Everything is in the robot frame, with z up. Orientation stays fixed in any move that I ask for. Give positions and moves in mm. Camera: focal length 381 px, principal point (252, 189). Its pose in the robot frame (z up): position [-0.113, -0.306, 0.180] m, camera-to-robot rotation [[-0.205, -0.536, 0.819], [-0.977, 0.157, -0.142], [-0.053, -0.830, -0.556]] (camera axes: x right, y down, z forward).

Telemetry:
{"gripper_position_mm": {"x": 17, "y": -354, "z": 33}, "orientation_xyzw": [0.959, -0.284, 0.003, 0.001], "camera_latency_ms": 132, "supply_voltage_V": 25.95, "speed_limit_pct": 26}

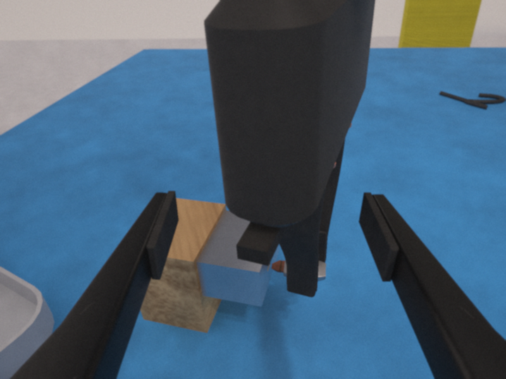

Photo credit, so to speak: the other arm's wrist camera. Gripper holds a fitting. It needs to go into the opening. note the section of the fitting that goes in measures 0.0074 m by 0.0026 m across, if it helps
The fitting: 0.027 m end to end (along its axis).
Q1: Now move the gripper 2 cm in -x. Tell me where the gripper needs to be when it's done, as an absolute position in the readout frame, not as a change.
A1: {"x": -3, "y": -354, "z": 33}
